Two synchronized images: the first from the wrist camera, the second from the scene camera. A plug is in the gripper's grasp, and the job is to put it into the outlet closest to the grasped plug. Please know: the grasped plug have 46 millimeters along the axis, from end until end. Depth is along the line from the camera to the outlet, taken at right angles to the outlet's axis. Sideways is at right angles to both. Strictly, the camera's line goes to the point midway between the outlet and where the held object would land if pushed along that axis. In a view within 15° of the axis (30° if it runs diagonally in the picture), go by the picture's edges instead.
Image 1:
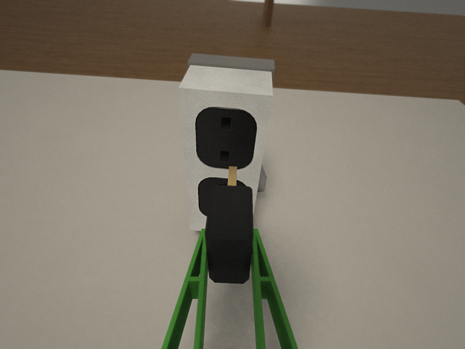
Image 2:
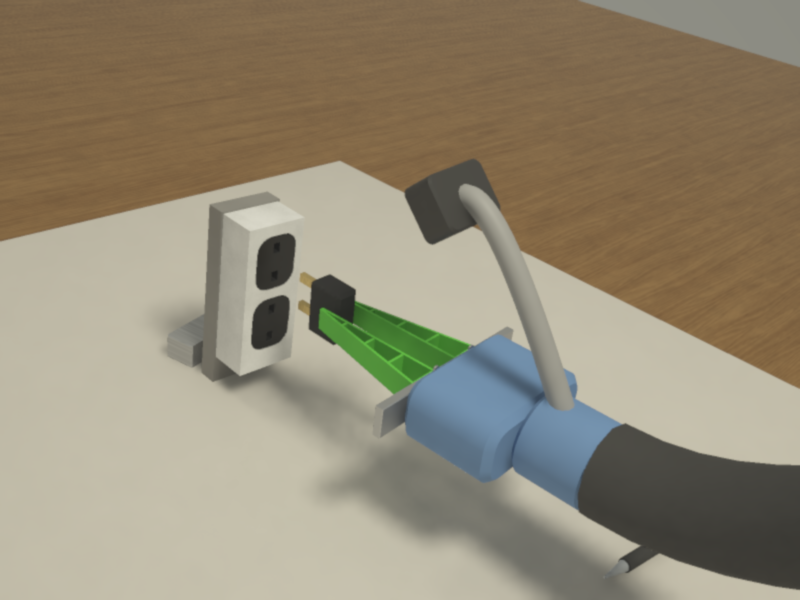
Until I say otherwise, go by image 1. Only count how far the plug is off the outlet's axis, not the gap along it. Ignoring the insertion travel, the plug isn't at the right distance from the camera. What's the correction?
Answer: Bring it closer to the camera.
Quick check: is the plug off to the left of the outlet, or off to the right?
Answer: It's off to the right.
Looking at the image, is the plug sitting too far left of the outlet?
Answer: No
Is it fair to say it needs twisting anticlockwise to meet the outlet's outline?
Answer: No
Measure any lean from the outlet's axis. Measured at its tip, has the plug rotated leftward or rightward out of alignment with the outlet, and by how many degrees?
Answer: Leftward, 3°
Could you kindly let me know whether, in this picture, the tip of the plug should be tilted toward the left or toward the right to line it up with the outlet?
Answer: The tip should be tilted toward the right.
